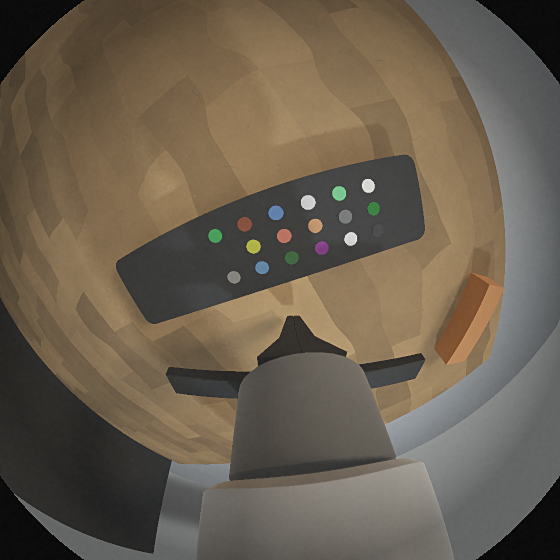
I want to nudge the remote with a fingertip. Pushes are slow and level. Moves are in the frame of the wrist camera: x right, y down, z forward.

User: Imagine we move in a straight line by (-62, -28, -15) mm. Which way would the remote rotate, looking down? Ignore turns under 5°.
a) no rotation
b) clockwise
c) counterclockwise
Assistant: b

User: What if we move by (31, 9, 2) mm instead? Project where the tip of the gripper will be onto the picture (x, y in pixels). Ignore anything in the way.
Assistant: (337, 329)

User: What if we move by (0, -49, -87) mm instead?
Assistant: (313, 184)

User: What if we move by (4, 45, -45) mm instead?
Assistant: (305, 417)
